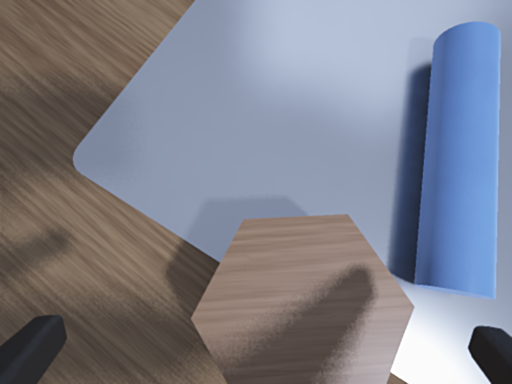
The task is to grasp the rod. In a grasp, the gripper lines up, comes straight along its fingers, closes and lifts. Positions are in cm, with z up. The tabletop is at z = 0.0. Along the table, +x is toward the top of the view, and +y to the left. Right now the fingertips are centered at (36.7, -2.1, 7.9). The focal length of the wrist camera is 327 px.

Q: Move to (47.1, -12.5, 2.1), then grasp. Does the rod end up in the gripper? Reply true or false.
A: true
